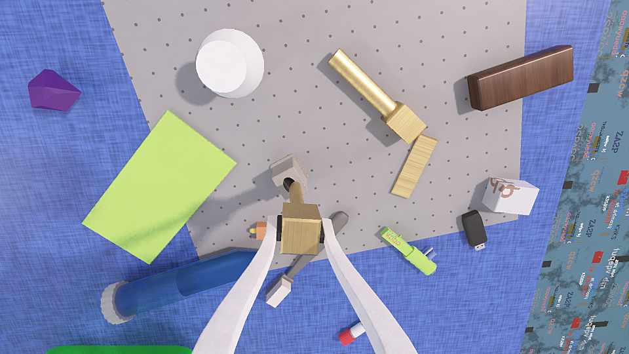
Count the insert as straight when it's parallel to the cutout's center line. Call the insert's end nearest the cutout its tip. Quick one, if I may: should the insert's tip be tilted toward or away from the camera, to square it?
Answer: Toward

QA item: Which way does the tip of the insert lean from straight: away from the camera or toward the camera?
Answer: The tip leans 8° away from the camera.

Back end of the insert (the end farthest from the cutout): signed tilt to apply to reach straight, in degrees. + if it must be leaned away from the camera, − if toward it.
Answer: 8°

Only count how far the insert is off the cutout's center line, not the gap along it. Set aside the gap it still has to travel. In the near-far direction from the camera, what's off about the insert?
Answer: It's too far from the camera.

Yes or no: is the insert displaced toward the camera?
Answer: No

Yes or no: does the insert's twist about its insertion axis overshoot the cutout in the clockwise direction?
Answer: Yes

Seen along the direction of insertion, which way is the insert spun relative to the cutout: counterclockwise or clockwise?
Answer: It's spun clockwise.

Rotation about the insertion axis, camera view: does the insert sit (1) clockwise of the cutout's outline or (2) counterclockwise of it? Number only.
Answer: 1

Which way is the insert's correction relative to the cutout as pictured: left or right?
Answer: Left
